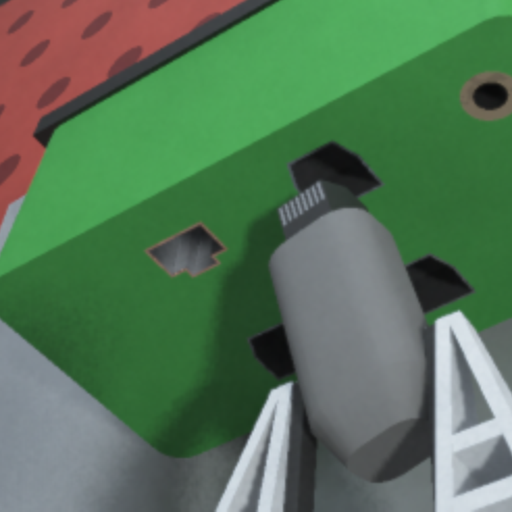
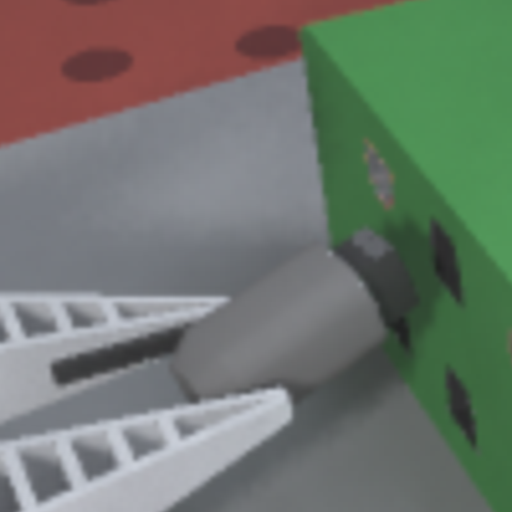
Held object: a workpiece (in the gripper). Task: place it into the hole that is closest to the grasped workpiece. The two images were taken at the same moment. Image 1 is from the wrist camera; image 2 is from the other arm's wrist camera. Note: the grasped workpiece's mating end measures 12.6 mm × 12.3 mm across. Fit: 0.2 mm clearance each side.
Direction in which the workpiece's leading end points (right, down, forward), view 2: [0.76, -0.59, 0.29]
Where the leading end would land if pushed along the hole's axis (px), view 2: (443, 246)
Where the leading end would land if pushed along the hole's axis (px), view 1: (320, 168)
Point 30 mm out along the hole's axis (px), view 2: (283, 307)
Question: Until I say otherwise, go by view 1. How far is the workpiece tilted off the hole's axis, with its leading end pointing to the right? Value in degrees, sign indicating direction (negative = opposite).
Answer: -17.8
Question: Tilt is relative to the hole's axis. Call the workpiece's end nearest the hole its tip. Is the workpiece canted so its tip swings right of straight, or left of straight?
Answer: Left
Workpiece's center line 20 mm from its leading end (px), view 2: (298, 326)
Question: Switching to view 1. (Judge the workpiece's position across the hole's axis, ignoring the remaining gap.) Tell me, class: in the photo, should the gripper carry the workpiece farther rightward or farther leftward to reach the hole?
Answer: It should carry it farther rightward.
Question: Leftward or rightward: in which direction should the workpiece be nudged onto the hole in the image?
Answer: Rightward
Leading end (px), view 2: (391, 261)
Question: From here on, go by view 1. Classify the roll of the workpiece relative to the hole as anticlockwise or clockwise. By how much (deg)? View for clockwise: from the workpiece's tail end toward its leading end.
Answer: 1.3° clockwise
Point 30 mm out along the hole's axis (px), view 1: (323, 318)
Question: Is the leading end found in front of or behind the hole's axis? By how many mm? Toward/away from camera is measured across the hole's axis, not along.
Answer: 1.7 mm in front
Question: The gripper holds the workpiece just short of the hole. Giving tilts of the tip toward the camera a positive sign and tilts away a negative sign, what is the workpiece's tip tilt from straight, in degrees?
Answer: +4.3°
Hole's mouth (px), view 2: (446, 260)
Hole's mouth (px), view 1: (331, 176)
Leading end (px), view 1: (317, 209)
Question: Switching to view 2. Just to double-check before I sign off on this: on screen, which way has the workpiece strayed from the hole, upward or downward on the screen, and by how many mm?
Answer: Upward, 2.4 mm
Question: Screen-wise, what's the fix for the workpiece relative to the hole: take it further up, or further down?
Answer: Take it further down on the screen.
